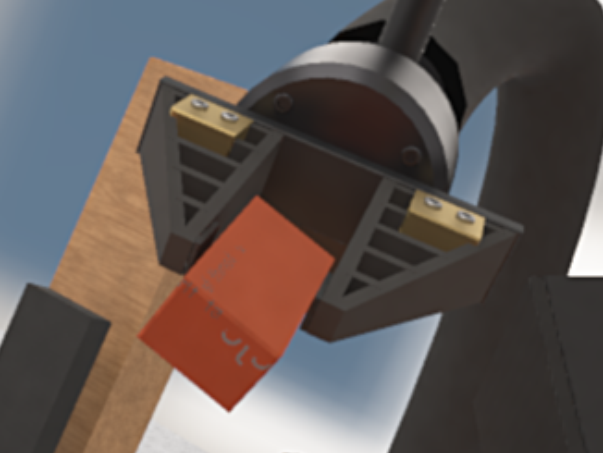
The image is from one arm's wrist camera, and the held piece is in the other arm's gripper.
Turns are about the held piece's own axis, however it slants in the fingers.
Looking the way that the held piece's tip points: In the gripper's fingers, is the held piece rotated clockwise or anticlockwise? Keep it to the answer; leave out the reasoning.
Anticlockwise
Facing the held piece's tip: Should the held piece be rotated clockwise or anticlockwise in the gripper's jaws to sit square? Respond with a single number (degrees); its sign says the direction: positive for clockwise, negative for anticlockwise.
-16
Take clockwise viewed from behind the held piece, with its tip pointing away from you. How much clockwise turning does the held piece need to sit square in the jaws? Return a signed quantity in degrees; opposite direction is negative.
16
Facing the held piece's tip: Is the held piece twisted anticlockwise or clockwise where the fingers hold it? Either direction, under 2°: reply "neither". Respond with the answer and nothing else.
Clockwise
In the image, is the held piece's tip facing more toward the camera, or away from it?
Toward
